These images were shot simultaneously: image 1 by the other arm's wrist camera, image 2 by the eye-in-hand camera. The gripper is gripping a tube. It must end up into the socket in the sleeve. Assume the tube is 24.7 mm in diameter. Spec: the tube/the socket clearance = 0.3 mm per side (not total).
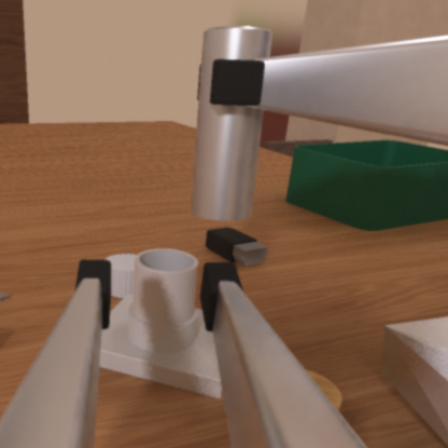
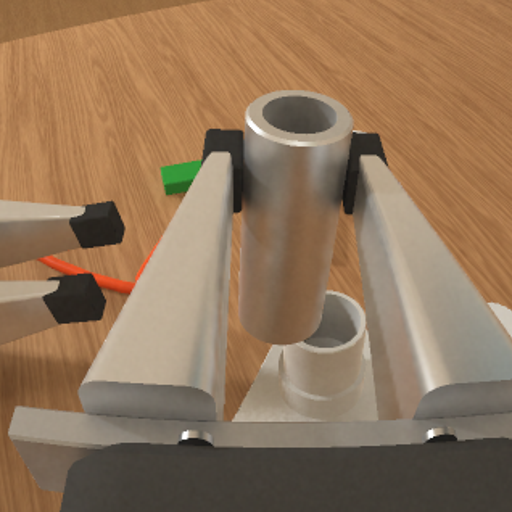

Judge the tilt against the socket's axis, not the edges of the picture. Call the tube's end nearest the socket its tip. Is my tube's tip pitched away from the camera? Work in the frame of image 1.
No.
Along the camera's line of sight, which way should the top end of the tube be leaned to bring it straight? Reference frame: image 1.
Toward the camera
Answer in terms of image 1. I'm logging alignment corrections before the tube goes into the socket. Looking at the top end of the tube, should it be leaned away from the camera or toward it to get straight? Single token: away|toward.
toward
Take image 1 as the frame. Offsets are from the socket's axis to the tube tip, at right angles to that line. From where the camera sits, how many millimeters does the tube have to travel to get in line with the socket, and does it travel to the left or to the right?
21 mm, to the left
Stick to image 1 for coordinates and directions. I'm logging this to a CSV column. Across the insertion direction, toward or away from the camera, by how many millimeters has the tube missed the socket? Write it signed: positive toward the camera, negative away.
13
